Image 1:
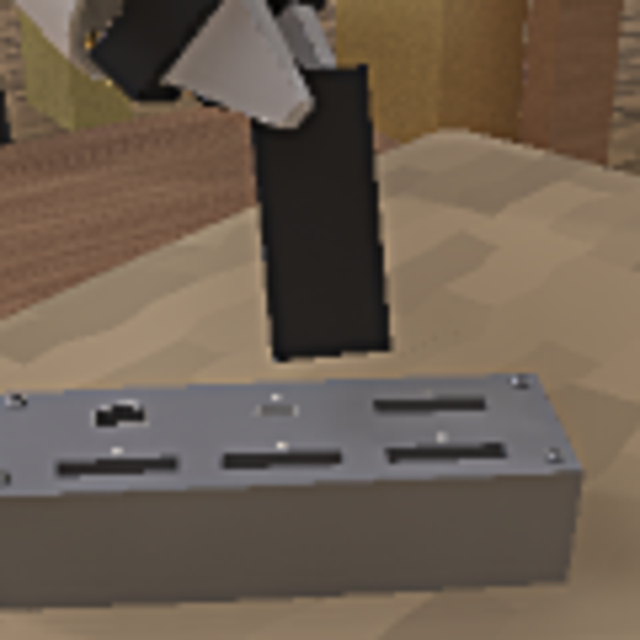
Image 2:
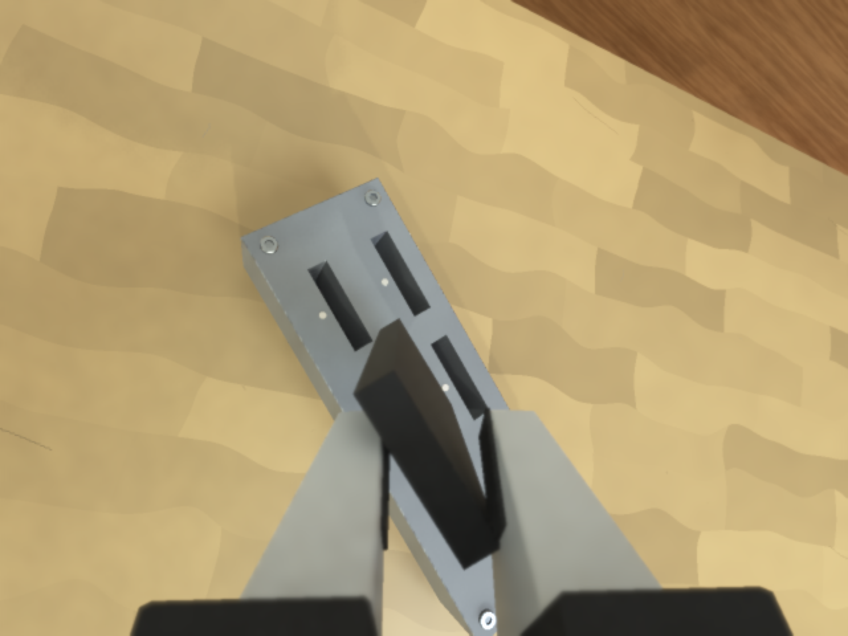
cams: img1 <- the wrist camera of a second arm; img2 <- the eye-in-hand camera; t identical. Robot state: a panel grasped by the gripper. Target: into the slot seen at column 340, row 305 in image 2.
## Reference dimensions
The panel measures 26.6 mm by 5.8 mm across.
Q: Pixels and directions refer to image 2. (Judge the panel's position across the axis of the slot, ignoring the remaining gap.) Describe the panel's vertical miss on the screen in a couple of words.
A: Too far down
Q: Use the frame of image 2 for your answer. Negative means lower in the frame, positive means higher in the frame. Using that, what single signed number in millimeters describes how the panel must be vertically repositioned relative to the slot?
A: +18.1 mm
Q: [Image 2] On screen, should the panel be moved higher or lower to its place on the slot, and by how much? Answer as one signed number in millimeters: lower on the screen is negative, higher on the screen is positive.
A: +18.1 mm
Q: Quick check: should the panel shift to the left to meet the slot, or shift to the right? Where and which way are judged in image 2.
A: It should shift to the left.
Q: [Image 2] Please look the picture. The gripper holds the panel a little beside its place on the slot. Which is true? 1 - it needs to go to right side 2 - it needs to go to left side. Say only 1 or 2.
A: 2
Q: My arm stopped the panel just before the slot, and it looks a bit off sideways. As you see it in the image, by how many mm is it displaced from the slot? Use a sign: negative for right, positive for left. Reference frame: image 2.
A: -17.3 mm
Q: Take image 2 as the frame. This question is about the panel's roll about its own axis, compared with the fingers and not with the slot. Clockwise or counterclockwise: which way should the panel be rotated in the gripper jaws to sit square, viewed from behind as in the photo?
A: Clockwise
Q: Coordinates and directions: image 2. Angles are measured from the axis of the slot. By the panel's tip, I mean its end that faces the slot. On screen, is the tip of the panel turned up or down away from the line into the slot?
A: up
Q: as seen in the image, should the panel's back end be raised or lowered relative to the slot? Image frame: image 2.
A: it should be raised.
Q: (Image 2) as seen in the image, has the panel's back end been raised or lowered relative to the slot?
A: it's been lowered.
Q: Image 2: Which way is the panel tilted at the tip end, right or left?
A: Right
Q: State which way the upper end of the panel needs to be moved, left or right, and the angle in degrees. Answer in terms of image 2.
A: Right, 17 degrees
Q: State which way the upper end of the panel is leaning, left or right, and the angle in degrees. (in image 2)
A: Left, 17 degrees
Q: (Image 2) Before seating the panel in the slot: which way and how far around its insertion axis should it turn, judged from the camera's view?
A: clockwise 2°
